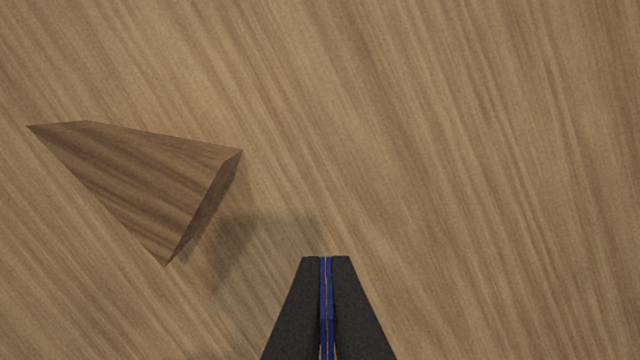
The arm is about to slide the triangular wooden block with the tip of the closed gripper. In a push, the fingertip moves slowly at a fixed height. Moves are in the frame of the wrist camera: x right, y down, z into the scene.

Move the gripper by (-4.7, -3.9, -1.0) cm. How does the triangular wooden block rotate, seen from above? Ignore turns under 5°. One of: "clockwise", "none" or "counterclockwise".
counterclockwise

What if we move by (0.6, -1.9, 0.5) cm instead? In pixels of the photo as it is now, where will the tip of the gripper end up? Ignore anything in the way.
(344, 217)

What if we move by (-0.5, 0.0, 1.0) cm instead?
(309, 269)
